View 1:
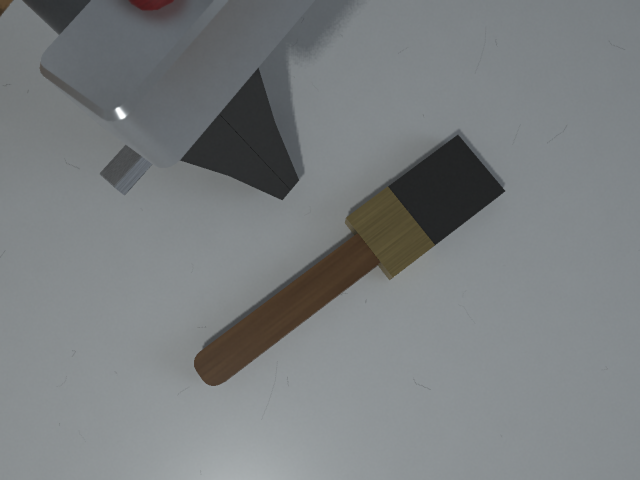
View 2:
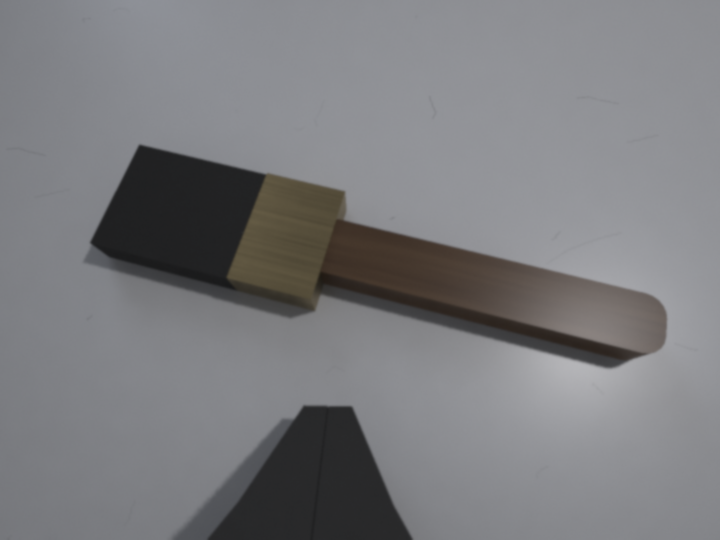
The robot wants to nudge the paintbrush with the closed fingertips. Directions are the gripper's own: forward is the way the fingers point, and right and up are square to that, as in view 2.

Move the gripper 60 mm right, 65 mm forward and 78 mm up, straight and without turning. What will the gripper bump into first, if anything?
The paintbrush
